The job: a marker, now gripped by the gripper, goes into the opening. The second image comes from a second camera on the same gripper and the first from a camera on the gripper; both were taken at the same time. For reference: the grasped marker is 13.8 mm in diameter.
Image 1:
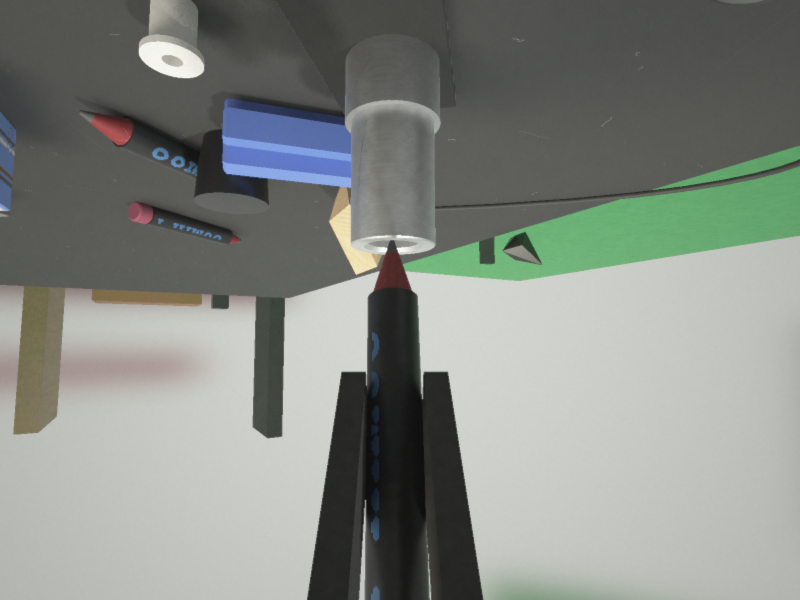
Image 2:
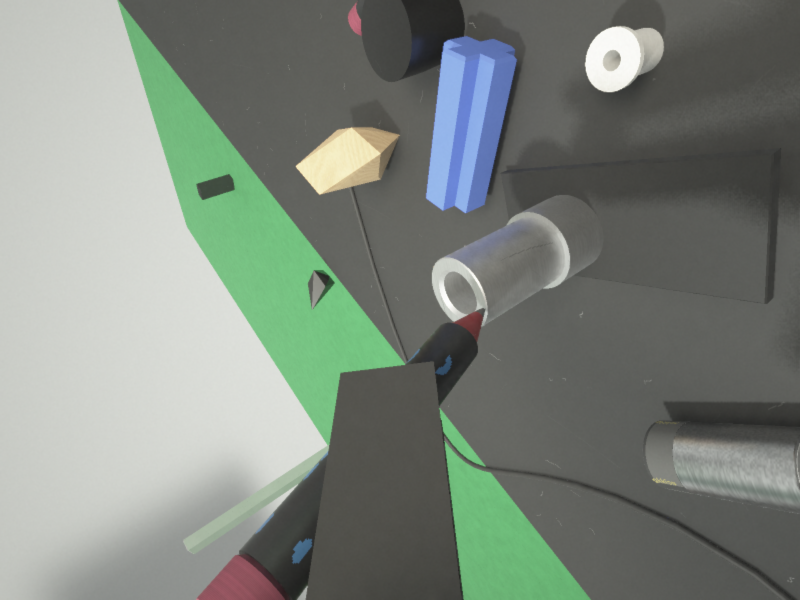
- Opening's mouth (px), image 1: [393, 246]
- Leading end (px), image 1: [391, 241]
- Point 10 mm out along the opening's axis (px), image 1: [393, 277]
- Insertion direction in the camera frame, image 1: [0.00, -1.00, 0.09]
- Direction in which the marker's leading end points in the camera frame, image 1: [-0.02, -0.91, 0.41]
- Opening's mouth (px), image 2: [457, 294]
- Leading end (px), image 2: [483, 309]
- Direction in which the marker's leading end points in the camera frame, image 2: [0.55, -0.51, 0.66]
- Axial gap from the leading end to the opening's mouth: 1 mm
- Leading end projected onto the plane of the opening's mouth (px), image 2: [485, 307]
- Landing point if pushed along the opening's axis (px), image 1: [391, 237]

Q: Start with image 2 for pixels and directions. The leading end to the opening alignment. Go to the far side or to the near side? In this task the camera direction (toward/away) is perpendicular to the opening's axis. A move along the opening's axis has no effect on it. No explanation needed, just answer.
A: Far side

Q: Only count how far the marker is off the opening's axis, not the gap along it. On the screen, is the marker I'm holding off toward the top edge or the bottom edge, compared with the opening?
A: bottom

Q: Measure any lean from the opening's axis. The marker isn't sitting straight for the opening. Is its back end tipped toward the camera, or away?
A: Toward

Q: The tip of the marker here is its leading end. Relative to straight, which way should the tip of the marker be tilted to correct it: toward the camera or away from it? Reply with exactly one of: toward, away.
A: toward

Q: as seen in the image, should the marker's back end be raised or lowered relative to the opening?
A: it should be raised.

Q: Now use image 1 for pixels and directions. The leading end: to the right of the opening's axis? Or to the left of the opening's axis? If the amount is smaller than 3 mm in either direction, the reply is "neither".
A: neither

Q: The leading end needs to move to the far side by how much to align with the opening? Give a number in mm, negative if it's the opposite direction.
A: 13

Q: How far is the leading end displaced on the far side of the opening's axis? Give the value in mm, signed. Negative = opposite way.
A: -13
